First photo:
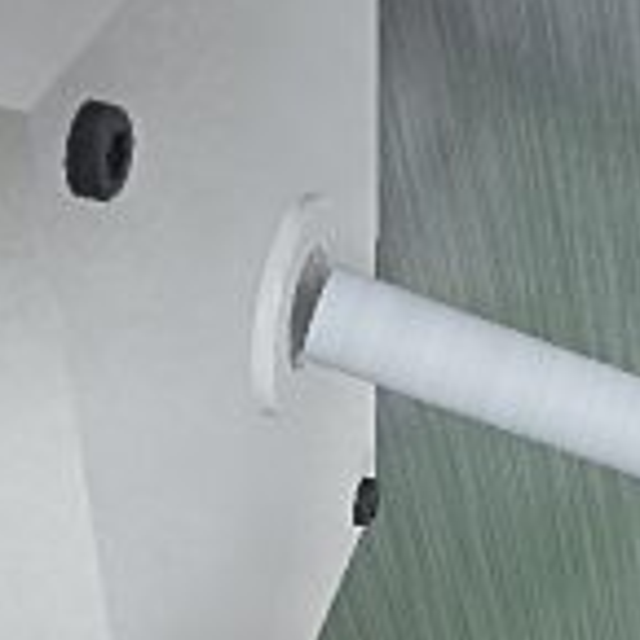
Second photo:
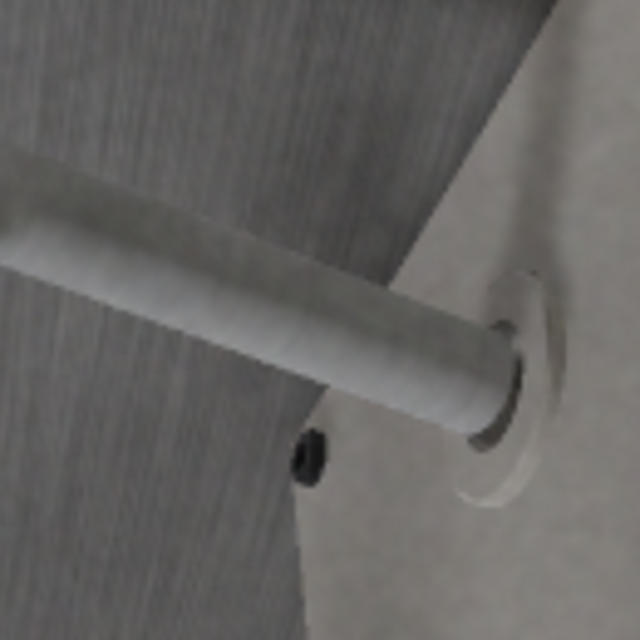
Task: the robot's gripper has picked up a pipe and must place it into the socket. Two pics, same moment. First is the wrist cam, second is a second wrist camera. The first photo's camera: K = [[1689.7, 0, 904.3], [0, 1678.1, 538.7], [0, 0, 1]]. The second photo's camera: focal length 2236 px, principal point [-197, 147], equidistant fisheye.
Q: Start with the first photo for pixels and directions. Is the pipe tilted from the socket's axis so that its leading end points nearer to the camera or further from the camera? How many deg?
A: 8 degrees nearer

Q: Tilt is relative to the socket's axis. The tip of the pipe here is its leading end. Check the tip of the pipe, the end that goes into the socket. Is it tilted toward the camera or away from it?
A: Toward the camera

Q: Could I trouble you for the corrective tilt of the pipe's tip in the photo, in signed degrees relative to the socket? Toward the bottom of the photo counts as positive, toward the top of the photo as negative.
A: +9°

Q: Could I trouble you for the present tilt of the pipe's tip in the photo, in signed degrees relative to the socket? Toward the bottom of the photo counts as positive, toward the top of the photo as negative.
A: -9°
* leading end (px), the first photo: [320, 311]
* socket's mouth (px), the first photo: [308, 308]
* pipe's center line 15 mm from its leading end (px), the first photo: [499, 376]
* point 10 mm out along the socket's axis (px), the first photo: [432, 335]
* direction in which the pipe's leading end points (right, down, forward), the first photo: [-0.91, -0.33, -0.25]
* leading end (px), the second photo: [481, 383]
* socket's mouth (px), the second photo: [492, 386]
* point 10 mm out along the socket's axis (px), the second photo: [374, 363]
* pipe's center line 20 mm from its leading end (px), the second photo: [264, 301]
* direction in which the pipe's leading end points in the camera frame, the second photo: [0.91, 0.34, 0.24]
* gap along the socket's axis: 1.0 mm
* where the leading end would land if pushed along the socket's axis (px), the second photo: [492, 385]
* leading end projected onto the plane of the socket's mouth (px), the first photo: [308, 309]
